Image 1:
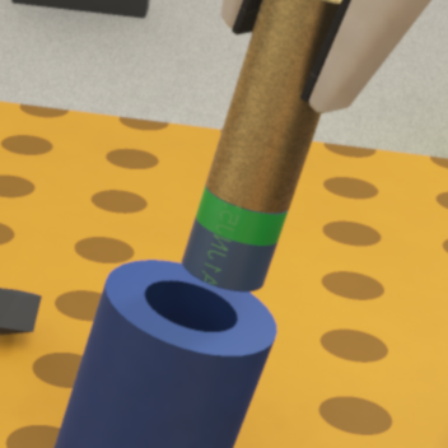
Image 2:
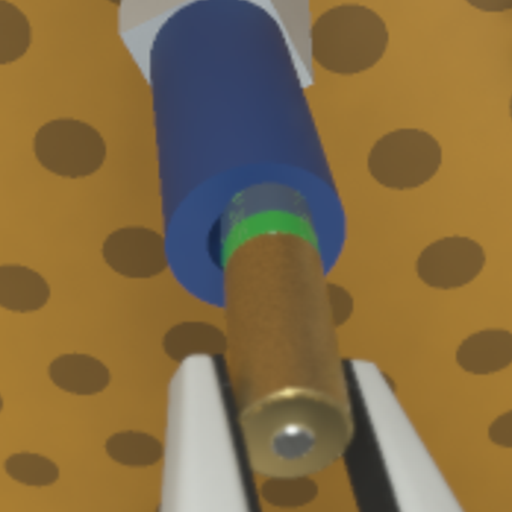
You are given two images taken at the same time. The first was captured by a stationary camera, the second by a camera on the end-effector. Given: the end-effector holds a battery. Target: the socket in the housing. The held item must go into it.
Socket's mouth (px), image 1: (191, 305)
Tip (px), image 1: (222, 274)
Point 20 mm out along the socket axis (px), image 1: (227, 201)
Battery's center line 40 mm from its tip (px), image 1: (295, 48)
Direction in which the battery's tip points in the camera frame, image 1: [-0.22, 0.89, 0.41]
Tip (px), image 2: (266, 221)
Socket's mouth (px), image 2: (256, 239)
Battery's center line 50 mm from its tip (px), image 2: (292, 438)
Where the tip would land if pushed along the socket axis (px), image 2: (262, 205)
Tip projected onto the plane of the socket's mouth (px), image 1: (214, 296)

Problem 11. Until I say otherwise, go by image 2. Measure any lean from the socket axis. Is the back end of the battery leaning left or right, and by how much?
Left, 2°

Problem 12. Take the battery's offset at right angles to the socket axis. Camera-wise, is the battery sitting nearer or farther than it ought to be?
nearer

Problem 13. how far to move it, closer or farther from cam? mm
farther, 6.4 mm

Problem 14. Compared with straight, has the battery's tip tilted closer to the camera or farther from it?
Farther from the camera.

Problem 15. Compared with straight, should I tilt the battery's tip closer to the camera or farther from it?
Closer to the camera.

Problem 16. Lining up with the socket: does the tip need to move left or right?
Left

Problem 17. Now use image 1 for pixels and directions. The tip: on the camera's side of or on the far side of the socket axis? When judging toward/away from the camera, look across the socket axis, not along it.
Far side

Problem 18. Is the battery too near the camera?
No
